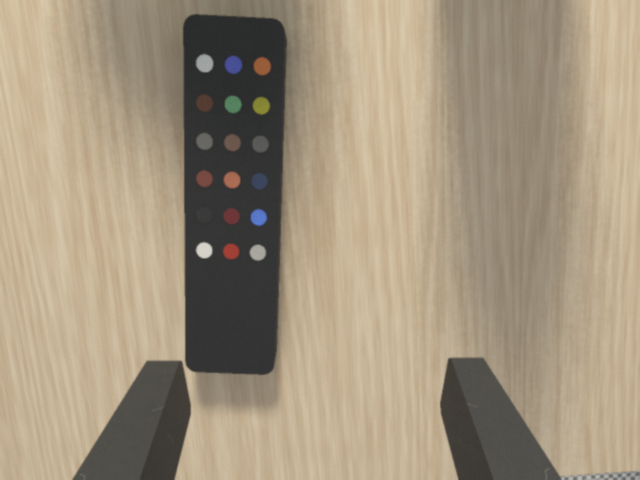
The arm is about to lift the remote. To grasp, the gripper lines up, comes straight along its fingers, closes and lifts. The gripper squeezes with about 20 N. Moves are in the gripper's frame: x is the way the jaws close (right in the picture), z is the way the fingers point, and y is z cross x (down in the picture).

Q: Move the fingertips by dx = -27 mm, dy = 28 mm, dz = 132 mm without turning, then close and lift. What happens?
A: A finger hits the remote on the way in.

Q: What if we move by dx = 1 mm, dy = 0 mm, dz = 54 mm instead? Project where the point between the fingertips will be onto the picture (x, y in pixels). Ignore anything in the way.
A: (318, 245)

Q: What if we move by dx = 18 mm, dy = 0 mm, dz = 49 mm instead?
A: (377, 254)
